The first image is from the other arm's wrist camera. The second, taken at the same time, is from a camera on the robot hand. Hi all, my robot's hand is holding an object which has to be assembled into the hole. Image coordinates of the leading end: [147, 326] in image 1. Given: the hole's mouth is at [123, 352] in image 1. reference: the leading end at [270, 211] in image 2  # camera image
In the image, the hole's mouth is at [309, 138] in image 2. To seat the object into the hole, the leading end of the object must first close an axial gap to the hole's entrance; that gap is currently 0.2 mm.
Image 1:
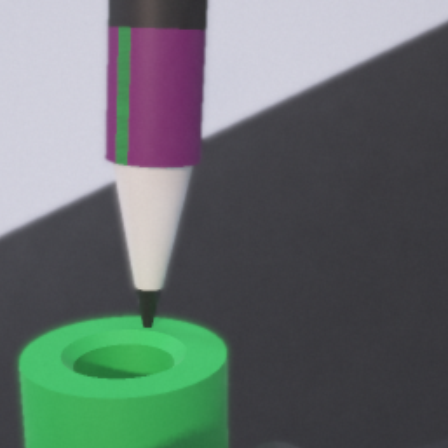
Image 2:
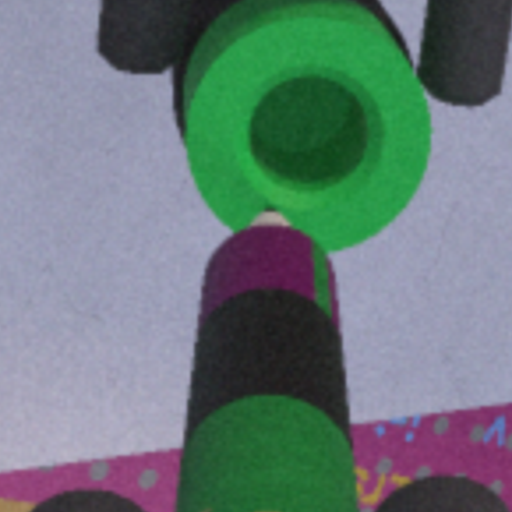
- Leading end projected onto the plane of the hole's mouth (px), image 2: [270, 210]
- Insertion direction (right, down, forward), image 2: [-0.10, -0.21, 0.97]

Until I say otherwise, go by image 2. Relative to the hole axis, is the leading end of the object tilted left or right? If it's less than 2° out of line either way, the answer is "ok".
Right
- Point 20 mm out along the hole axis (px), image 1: [117, 222]

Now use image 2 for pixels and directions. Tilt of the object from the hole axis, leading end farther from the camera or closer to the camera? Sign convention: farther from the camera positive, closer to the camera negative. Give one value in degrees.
+0.9
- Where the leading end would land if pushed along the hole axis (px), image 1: [147, 327]

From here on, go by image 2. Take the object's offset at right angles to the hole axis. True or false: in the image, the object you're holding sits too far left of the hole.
True

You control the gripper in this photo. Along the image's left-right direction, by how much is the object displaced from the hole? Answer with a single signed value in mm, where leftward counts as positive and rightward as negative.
+7.1 mm
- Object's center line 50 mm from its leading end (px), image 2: [268, 371]
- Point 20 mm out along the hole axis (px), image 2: [325, 184]

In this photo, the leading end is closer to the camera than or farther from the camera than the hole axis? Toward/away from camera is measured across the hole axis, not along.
Farther

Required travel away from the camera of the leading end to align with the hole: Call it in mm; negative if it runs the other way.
-7.9
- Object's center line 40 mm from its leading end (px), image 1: [155, 74]
